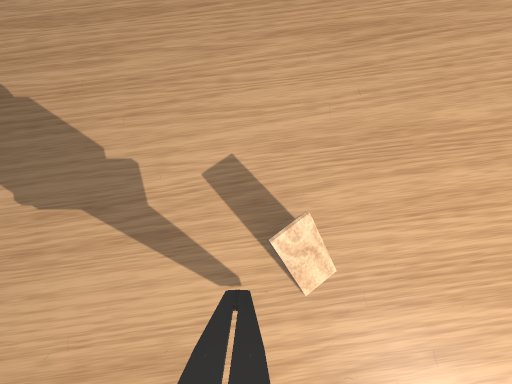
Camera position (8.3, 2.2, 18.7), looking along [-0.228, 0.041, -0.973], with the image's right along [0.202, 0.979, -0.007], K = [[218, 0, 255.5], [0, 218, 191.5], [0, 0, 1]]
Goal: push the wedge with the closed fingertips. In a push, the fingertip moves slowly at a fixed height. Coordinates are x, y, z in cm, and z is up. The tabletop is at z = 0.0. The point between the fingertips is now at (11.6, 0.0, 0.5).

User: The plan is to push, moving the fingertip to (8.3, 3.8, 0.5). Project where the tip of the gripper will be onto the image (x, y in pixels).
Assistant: (276, 239)

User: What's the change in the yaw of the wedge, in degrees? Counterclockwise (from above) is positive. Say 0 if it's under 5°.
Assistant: -15

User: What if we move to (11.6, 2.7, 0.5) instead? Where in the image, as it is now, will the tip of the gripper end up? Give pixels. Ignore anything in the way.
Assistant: (273, 284)

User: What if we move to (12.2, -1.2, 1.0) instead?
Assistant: (223, 306)
